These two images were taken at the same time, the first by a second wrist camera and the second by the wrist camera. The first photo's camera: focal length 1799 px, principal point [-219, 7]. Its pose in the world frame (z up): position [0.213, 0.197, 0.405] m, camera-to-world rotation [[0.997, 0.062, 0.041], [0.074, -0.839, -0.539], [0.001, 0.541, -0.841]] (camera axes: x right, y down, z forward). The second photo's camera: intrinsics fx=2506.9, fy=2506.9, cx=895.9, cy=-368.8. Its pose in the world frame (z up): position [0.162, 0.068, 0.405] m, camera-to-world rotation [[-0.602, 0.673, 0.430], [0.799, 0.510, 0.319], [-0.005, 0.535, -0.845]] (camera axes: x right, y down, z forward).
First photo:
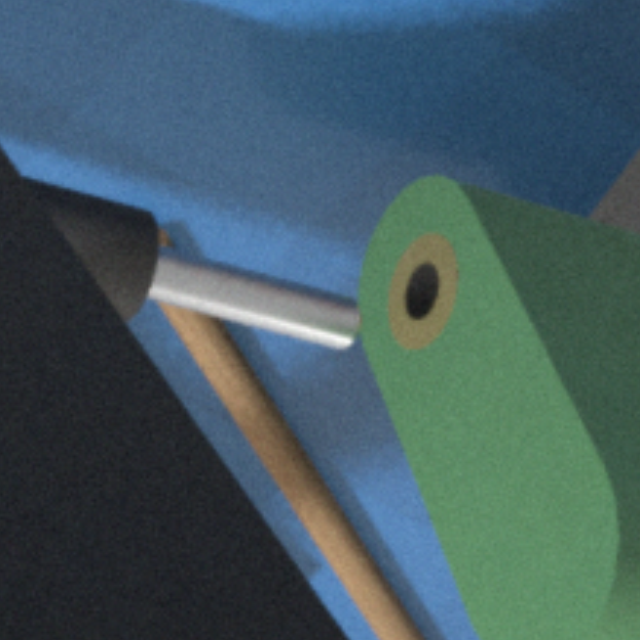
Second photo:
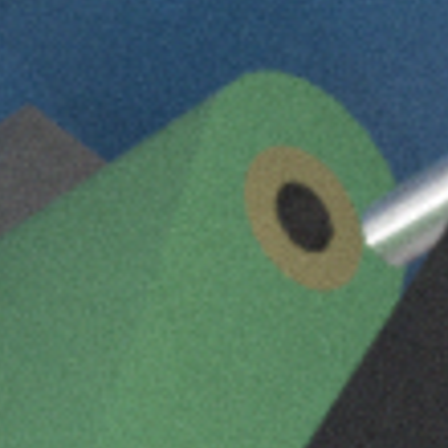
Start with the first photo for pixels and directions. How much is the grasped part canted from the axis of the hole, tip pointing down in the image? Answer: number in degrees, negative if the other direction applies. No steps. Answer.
0
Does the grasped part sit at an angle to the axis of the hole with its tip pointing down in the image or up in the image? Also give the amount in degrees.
0 degrees
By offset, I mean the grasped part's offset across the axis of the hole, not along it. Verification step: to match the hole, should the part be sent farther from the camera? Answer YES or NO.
YES
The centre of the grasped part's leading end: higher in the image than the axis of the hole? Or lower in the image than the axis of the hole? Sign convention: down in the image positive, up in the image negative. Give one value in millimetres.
4
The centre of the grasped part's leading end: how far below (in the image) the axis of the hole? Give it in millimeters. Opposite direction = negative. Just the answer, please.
4
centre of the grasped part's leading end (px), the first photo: [351, 324]
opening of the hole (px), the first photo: [422, 291]
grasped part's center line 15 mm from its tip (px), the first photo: [169, 276]
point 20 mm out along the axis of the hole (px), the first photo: [192, 227]
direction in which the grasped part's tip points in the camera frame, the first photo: [0.95, 0.27, 0.18]
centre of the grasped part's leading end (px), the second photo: [381, 237]
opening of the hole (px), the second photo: [304, 217]
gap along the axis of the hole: 8 mm
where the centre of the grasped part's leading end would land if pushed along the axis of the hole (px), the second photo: [279, 300]
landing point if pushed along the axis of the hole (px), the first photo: [448, 351]
